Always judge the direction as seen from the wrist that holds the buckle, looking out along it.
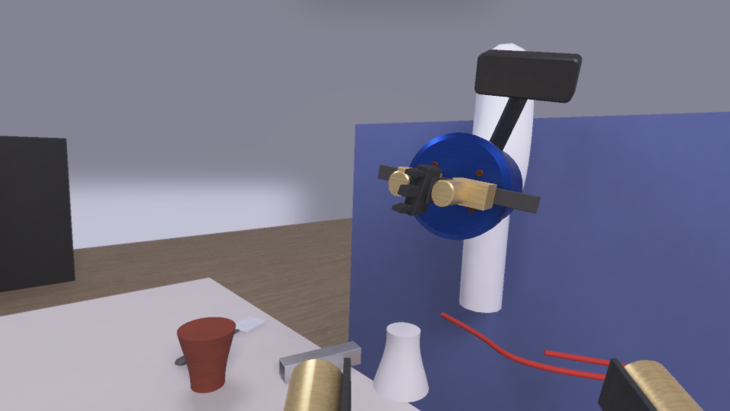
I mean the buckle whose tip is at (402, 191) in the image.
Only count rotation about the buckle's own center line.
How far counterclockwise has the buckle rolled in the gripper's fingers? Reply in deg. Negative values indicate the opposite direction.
+10

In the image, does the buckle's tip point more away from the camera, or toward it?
Toward

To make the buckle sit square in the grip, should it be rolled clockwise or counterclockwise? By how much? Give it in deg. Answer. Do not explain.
10° clockwise
